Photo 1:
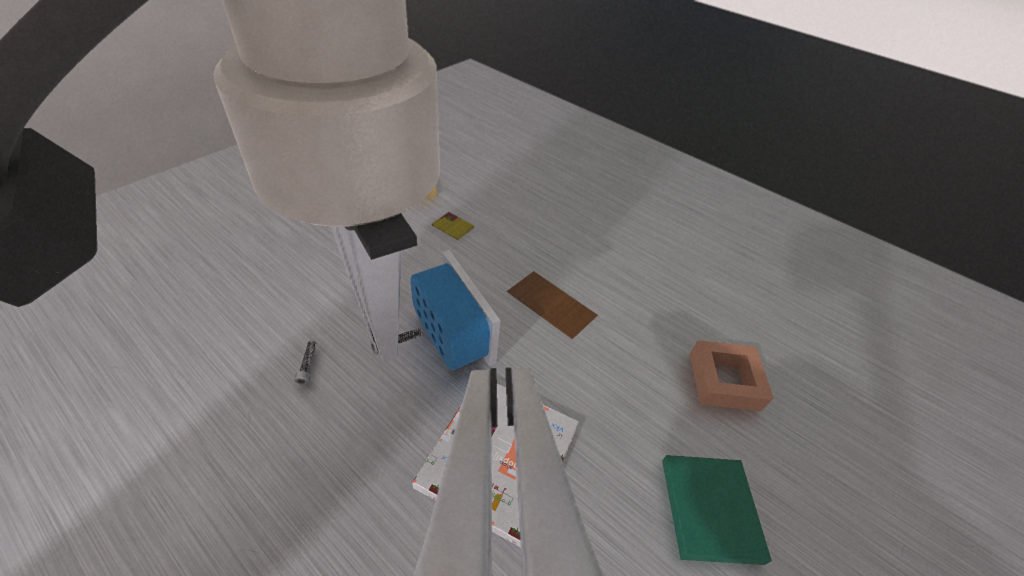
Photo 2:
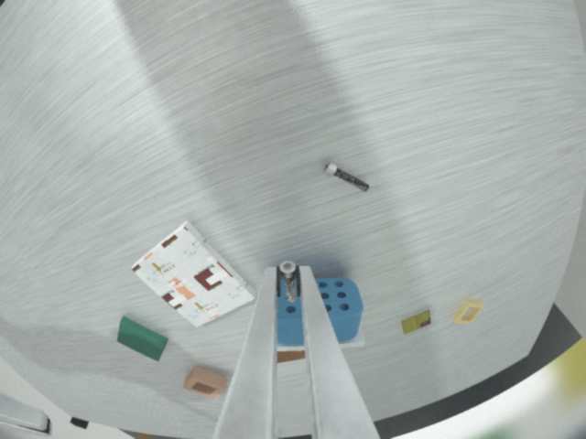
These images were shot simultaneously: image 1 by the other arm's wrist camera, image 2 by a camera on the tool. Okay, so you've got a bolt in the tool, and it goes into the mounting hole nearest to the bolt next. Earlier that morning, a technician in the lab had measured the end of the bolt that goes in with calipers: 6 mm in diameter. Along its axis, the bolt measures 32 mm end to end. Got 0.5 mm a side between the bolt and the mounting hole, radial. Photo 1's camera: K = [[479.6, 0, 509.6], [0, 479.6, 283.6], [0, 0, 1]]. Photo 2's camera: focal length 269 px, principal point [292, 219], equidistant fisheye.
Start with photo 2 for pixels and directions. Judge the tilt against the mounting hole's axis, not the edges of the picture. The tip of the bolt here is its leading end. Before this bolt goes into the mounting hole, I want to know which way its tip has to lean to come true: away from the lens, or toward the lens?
Toward the lens
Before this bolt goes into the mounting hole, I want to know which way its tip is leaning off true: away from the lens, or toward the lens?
Away from the lens
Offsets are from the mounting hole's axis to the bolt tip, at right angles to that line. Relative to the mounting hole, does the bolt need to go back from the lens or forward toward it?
Back from the lens, 3.3 mm.
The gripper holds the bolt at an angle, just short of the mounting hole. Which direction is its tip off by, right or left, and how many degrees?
Right, 3.2 degrees
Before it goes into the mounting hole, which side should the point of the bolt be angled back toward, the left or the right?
It should be angled back toward the left.
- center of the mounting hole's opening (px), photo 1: [440, 328]
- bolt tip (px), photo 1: [420, 332]
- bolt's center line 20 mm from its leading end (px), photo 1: [391, 341]
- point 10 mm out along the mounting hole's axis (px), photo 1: [426, 334]
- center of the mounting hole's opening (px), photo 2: [290, 309]
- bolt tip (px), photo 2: [291, 298]
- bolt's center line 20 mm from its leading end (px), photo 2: [289, 279]
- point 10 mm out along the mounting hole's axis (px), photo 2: [290, 299]
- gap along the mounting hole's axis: 13.6 mm
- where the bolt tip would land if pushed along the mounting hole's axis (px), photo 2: [291, 312]
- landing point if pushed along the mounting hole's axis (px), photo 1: [439, 324]
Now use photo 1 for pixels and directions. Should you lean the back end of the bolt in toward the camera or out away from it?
away
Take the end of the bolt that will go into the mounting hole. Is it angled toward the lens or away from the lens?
Away from the lens
